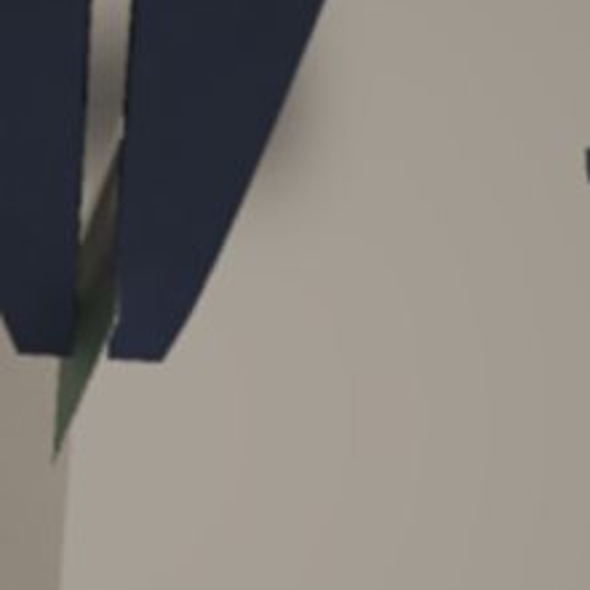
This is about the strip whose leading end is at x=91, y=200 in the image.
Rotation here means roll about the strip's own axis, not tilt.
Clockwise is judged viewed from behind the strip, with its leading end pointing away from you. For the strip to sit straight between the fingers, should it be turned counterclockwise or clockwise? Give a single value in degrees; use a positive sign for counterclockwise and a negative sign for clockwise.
13
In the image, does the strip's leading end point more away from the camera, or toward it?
Away
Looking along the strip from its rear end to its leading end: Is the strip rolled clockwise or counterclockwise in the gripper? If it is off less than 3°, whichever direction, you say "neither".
Clockwise
